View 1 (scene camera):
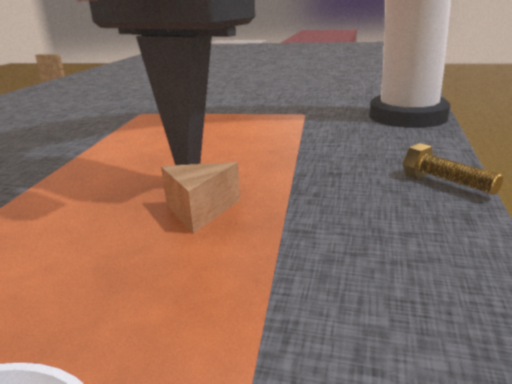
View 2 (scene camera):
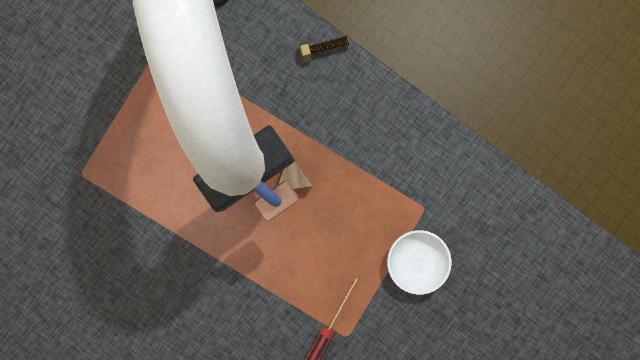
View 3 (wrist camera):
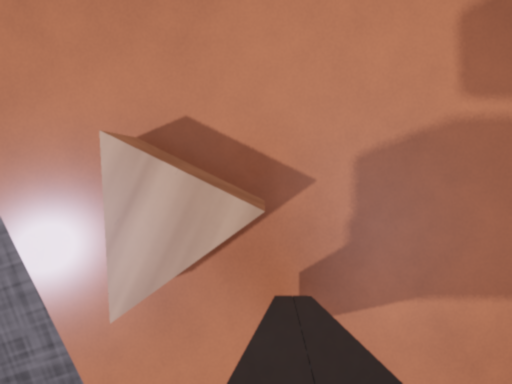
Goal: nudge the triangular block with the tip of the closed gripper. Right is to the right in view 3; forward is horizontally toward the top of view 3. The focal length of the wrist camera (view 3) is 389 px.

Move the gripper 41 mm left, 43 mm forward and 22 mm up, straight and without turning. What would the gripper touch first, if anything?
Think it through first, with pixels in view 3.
Path of the gripper's tip: [292, 318] to [151, 196]
Height above the table: 14 mm to 36 mm
After 28 mm, a finger hits the triangular block at [210, 249].
Answer: The triangular block

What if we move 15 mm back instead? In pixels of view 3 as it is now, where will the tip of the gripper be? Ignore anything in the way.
[292, 361]
